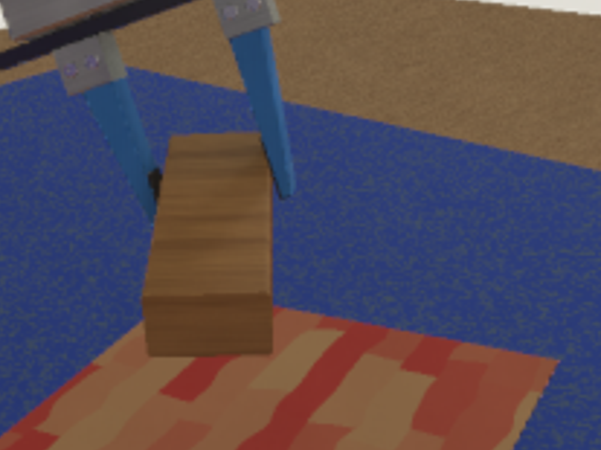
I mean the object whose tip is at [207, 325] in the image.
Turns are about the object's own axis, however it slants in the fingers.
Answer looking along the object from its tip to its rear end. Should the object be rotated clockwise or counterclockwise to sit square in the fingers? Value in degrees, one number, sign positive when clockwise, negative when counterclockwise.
-17
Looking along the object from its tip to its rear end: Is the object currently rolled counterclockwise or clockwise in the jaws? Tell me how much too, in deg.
clockwise, 17 deg
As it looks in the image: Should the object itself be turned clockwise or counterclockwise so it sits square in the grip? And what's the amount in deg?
counterclockwise, 17 deg
